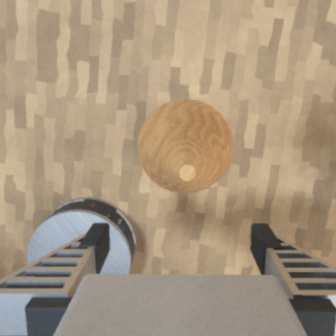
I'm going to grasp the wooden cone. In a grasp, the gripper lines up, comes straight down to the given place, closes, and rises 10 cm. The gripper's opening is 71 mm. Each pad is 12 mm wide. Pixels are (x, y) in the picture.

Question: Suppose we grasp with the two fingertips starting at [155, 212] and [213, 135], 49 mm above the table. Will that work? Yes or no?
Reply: Yes
